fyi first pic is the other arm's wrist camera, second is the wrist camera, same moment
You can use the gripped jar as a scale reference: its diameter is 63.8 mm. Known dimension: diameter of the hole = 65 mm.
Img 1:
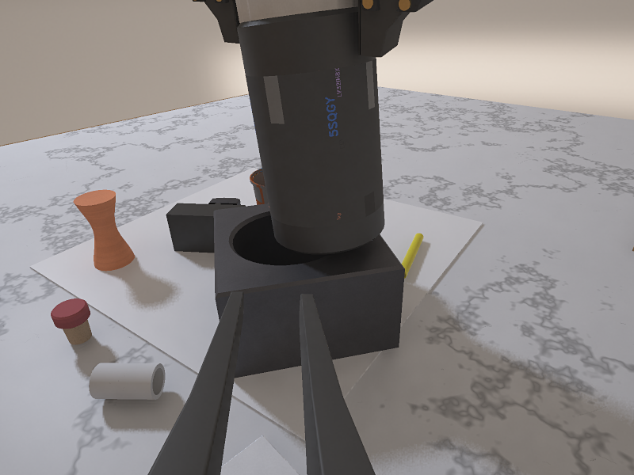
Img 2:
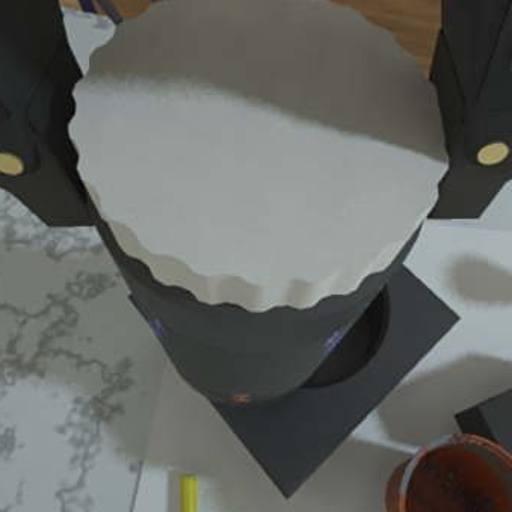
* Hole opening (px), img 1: (287, 233)
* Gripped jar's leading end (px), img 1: (329, 229)
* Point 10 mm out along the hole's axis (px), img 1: (286, 218)
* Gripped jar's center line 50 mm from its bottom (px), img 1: (319, 144)
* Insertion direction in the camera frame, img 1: [0.04, 0.87, 0.49]
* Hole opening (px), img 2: (306, 301)
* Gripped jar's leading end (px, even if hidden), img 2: (248, 320)
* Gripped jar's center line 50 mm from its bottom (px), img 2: (253, 274)
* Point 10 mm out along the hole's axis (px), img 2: (307, 293)
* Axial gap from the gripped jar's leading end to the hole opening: 3.9 mm
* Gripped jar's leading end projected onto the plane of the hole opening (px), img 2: (249, 323)
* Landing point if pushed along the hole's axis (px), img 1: (329, 235)
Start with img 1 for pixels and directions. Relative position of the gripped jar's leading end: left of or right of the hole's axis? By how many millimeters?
Right, 24.6 mm
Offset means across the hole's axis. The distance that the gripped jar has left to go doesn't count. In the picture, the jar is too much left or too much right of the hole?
Too much right
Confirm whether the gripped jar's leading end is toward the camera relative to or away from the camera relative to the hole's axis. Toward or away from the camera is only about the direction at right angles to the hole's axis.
Toward
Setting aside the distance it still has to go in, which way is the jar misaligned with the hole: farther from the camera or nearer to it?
Nearer
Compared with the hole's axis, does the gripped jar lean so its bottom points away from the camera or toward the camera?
Toward
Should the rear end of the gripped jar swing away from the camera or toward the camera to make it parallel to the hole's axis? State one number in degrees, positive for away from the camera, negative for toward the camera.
-3
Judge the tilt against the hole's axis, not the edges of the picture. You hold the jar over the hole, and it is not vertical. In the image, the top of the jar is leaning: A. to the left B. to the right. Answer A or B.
A
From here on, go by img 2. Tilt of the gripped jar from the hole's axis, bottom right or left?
Left
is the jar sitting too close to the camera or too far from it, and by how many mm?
too close to the camera, 8.1 mm
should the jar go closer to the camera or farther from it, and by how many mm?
farther from the camera, 8.1 mm
